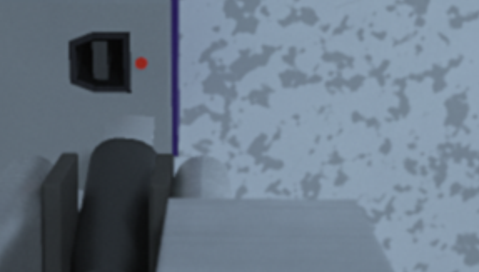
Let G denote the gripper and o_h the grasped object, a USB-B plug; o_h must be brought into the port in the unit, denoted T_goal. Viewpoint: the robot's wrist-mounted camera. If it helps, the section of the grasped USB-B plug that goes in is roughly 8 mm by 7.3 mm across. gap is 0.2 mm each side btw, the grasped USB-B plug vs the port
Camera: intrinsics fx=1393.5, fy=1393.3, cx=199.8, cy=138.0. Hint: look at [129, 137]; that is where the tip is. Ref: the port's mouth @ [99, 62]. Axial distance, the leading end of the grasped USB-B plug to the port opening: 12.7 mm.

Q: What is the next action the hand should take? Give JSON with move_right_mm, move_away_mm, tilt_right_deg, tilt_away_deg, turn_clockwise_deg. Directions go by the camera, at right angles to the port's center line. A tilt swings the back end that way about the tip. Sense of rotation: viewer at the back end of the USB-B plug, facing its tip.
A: {"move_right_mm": -6.4, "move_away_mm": -6.2, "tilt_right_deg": 0, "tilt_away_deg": 0, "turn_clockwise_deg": -5}
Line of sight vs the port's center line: 24°
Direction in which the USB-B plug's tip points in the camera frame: [0.01, -0.43, 0.90]
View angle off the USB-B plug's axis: 26°
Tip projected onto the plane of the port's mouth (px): [133, 103]
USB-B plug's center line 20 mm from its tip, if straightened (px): [121, 200]
